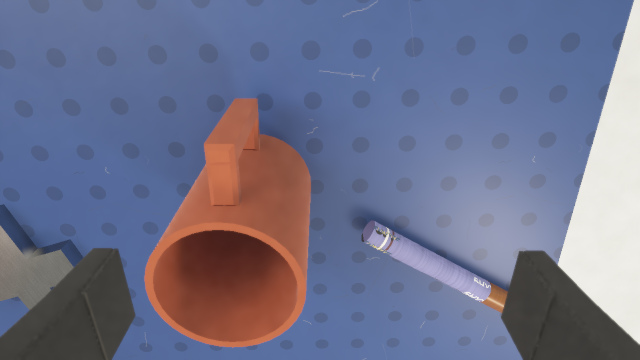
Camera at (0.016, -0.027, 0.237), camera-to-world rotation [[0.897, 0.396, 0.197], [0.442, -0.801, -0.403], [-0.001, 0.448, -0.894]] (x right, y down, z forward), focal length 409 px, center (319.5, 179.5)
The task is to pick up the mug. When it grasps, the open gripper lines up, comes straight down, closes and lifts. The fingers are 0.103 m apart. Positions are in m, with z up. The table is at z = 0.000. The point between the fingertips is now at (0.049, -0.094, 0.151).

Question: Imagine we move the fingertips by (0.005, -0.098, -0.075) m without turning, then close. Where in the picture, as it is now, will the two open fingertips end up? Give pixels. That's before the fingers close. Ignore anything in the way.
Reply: (150, 319) and (344, 320)

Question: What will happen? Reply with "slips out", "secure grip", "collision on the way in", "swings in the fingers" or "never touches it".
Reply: slips out

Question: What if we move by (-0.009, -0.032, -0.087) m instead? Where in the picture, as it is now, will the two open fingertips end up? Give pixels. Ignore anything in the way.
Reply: (167, 202) and (379, 203)

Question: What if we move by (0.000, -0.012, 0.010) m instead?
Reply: (100, 341) and (494, 343)

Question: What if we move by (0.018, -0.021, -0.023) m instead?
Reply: (190, 298) and (484, 299)
